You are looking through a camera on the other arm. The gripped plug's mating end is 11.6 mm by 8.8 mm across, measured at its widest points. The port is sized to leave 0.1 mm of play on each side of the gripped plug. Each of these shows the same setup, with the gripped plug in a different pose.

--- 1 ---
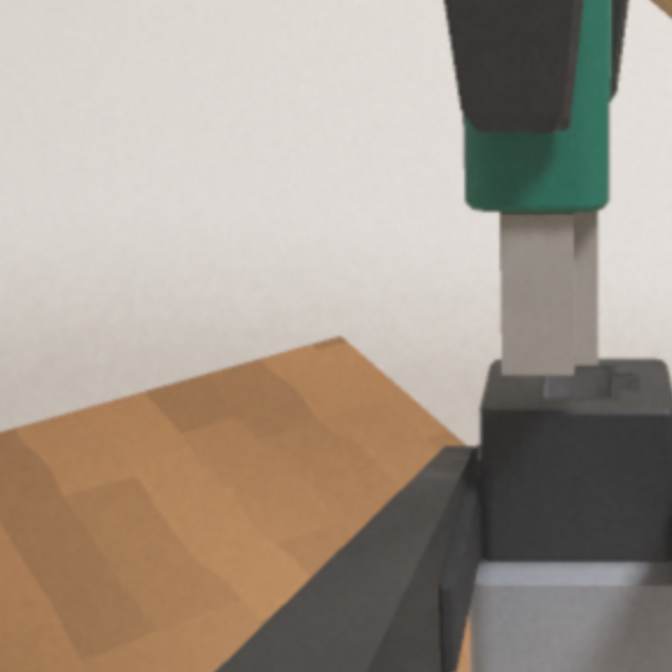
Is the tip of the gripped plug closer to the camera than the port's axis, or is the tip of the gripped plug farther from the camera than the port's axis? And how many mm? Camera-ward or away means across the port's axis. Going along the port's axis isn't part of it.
10.5 mm closer
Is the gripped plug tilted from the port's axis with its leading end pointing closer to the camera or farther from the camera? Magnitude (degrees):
0°
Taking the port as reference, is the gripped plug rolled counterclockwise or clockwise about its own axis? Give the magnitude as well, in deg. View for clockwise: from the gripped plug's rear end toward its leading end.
0°
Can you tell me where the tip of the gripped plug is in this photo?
(540, 360)
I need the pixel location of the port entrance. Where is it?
(578, 382)
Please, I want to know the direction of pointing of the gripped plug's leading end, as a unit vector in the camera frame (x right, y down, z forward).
[0.00, 0.95, 0.31]

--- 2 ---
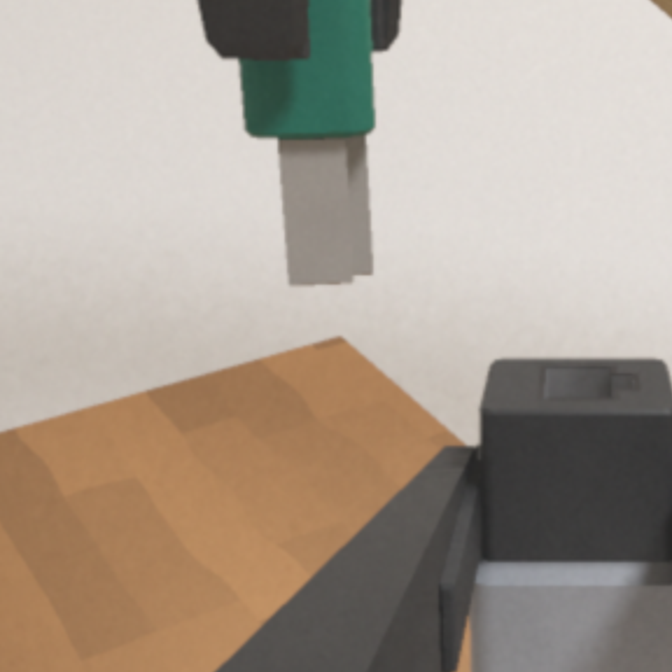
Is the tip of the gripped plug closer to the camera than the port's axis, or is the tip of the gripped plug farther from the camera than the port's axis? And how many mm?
9.7 mm farther
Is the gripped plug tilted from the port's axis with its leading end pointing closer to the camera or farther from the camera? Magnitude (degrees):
3° farther
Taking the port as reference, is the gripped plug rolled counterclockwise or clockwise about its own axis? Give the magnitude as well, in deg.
11° counterclockwise
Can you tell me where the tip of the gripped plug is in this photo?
(320, 271)
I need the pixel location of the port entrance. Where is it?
(578, 382)
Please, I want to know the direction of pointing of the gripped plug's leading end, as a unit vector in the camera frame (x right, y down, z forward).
[0.00, 0.93, 0.36]
